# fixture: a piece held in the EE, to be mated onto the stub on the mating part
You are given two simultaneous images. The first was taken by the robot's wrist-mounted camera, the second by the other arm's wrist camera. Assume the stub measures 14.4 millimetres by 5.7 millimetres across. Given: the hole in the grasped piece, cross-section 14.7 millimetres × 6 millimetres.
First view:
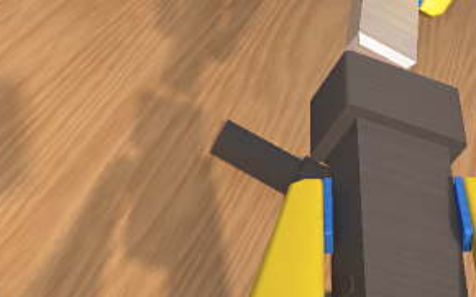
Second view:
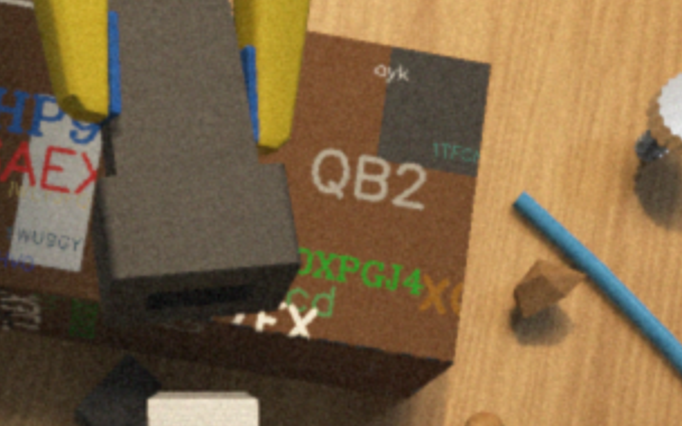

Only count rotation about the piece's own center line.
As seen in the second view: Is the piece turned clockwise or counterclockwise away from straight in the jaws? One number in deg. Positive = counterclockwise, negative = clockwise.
27
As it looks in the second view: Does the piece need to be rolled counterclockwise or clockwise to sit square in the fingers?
Clockwise
